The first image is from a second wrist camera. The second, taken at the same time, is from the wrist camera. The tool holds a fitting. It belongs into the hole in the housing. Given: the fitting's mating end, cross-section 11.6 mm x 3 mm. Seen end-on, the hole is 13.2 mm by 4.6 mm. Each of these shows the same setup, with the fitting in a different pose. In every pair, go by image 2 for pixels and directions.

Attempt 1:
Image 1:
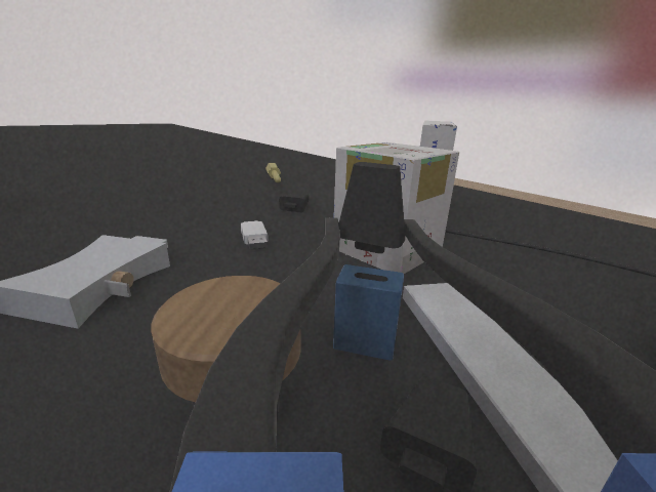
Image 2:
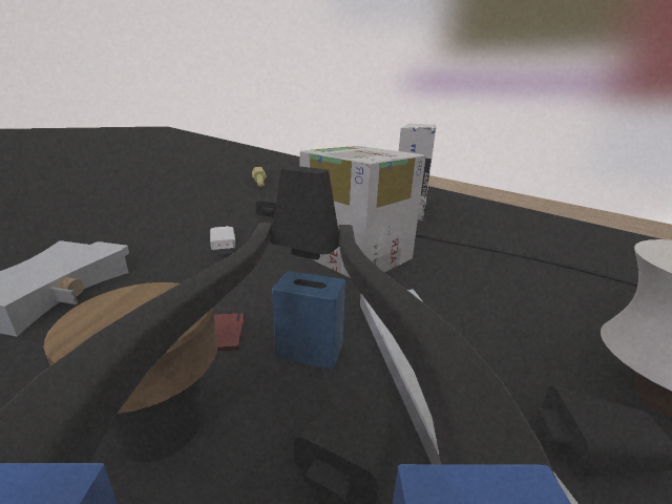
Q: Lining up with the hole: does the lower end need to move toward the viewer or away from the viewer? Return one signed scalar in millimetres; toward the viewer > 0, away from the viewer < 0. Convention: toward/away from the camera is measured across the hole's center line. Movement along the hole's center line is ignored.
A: +0.2
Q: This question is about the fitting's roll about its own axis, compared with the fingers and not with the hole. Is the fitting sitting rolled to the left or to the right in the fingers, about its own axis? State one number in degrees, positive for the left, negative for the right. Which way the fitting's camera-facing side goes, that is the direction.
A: +26
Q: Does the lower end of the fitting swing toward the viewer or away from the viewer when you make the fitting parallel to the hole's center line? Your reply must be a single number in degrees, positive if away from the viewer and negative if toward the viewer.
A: 0
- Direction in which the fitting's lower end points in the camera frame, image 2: [-0.03, 0.92, 0.40]
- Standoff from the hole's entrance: 11.4 mm

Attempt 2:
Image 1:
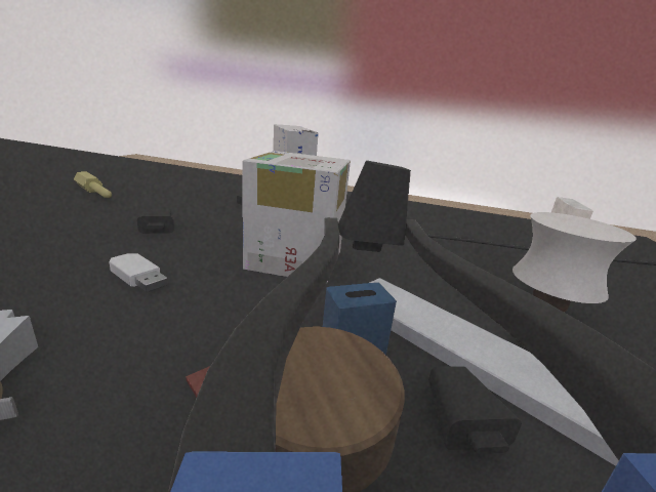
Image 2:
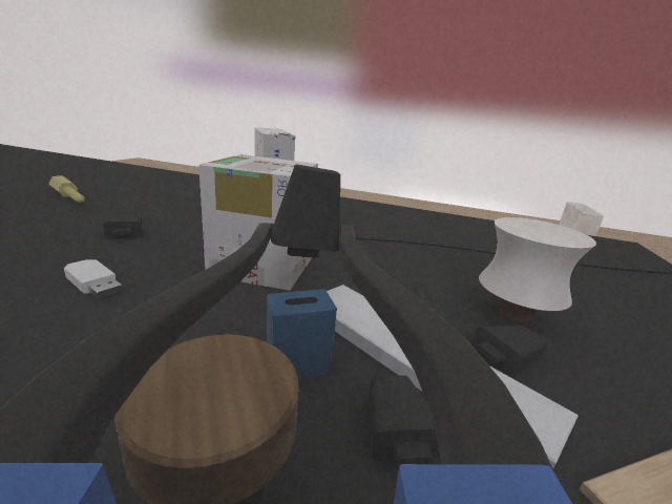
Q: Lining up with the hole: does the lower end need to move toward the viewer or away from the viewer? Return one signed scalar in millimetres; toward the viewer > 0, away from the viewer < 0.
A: -1.6
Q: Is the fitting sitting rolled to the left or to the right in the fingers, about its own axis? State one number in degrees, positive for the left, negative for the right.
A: -13
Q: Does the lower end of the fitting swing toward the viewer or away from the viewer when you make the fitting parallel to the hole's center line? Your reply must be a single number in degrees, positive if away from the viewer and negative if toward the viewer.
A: +1
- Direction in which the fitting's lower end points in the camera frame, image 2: [-0.20, 0.92, 0.34]
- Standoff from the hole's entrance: 20.0 mm
